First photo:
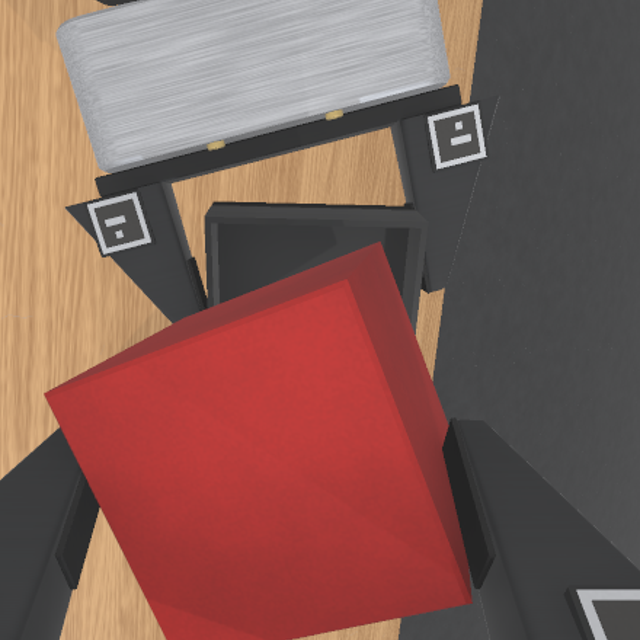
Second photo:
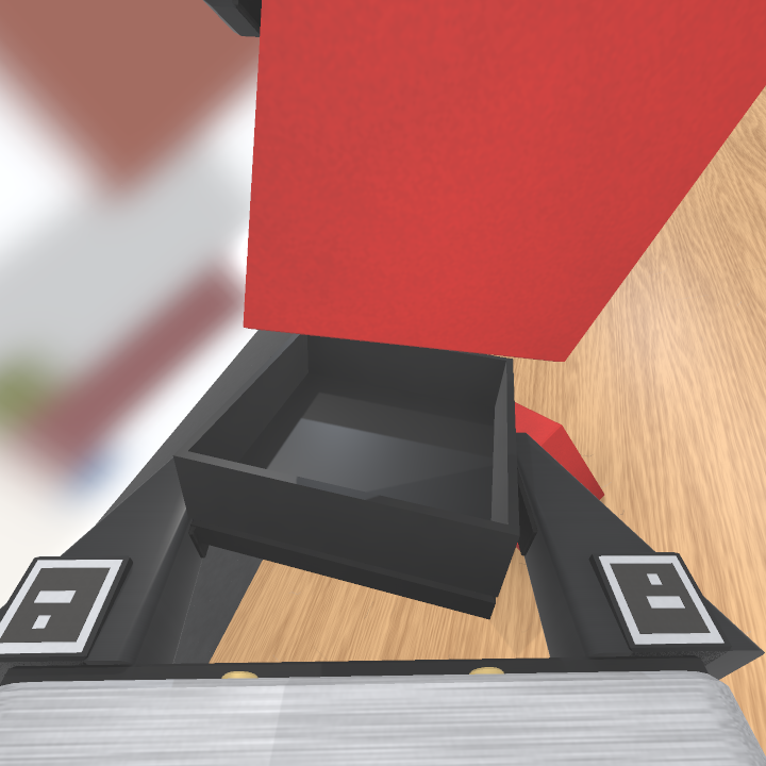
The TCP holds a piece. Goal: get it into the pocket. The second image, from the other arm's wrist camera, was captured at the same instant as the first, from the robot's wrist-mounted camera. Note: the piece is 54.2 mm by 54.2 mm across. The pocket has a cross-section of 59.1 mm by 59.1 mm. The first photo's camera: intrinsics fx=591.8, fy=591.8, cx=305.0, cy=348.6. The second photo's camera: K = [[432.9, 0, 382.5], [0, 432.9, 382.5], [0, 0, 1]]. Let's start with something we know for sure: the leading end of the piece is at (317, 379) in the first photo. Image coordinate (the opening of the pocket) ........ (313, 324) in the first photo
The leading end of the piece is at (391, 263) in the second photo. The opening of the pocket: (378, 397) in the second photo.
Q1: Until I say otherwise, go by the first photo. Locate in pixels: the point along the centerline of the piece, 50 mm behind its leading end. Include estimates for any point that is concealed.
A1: (267, 468)
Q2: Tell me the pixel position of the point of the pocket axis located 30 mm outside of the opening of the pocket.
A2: (318, 367)
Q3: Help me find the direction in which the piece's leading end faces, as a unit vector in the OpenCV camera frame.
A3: [0.20, -0.26, 0.94]
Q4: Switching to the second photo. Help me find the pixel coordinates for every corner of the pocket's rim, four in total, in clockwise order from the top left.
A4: (307, 327), (506, 360), (508, 524), (187, 451)
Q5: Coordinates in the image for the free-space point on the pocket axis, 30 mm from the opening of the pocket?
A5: (387, 270)
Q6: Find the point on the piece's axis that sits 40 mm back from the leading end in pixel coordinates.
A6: (468, 12)
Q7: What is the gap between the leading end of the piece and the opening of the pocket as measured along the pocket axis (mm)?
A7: 30.6 mm
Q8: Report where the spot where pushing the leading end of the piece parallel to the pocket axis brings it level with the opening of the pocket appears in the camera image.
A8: (381, 389)
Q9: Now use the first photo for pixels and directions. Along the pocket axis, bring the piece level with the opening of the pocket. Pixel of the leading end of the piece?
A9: (312, 334)
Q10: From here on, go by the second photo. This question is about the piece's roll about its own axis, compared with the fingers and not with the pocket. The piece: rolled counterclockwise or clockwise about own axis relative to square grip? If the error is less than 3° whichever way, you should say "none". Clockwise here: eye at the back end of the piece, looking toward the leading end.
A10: Counterclockwise
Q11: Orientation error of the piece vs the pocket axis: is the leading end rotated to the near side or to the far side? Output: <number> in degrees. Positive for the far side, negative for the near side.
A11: 10.5
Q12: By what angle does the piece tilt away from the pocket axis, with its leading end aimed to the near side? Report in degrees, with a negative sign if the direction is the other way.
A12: -10.5
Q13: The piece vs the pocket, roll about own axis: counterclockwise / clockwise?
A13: Counterclockwise
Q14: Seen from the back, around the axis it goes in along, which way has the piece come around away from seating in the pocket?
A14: Counterclockwise
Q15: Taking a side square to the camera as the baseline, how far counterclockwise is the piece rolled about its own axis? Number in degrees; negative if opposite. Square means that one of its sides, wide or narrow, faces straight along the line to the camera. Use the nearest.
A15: 18.3
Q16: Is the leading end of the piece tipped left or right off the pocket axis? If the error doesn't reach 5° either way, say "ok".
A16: Left
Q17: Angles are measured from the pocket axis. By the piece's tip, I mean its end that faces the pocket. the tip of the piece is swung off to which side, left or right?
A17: left
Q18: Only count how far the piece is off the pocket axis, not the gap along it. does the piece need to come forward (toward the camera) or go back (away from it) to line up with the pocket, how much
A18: forward, 3.3 mm
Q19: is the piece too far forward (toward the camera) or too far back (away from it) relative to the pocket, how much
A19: too far back, 3.3 mm
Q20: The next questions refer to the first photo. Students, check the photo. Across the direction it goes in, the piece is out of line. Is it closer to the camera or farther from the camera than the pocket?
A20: Farther
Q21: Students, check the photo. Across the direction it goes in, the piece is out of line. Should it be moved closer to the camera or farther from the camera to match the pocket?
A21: Closer
